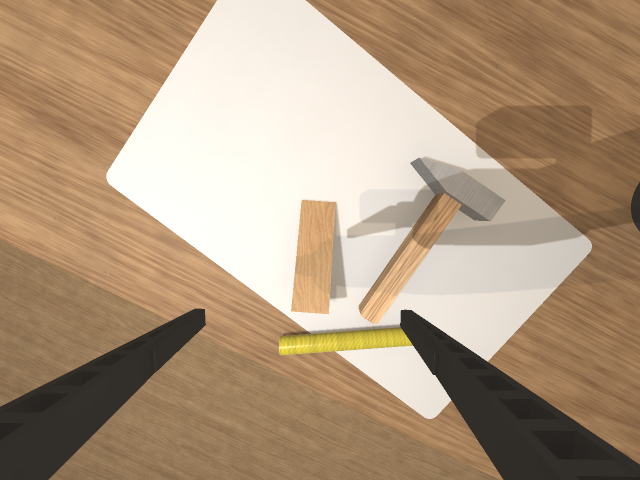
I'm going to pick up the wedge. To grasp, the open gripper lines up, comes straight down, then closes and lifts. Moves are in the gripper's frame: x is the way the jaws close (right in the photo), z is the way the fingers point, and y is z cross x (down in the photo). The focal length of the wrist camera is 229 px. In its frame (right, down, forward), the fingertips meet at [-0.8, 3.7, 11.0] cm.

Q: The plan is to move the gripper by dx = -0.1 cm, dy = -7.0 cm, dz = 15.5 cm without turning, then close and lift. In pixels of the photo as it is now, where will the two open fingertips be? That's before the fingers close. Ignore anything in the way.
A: [271, 195] and [355, 195]

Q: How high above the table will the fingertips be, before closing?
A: 0.7 cm

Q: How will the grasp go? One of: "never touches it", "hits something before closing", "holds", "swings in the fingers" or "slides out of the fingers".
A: never touches it

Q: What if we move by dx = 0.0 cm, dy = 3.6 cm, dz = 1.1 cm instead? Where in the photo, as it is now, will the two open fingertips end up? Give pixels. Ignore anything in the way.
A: [220, 370] and [390, 372]

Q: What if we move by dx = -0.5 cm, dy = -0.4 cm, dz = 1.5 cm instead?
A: [209, 297] and [381, 298]
